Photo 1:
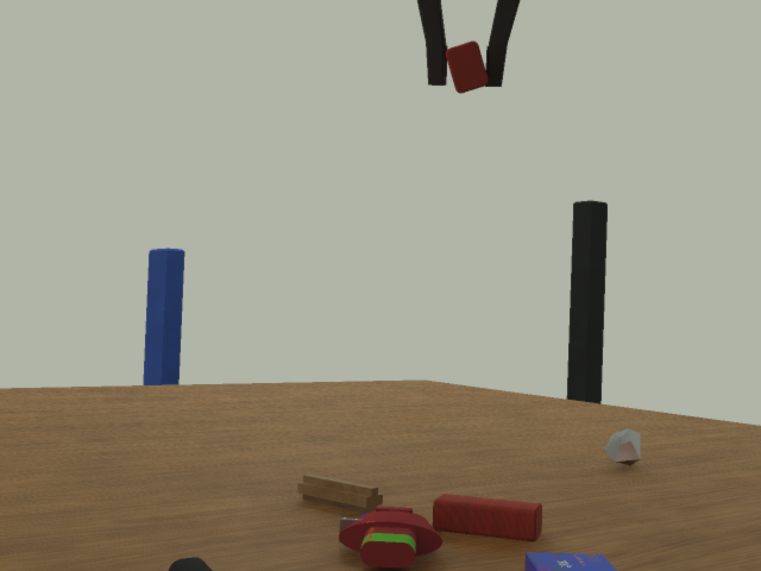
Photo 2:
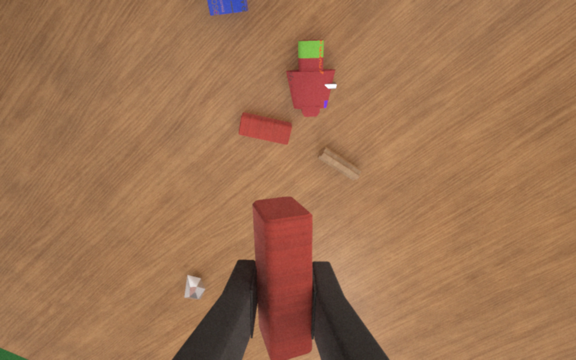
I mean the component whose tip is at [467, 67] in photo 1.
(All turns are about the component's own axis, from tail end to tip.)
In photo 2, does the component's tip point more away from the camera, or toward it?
toward
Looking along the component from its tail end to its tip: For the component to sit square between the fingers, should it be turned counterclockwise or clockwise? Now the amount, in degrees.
counterclockwise, 18.5°
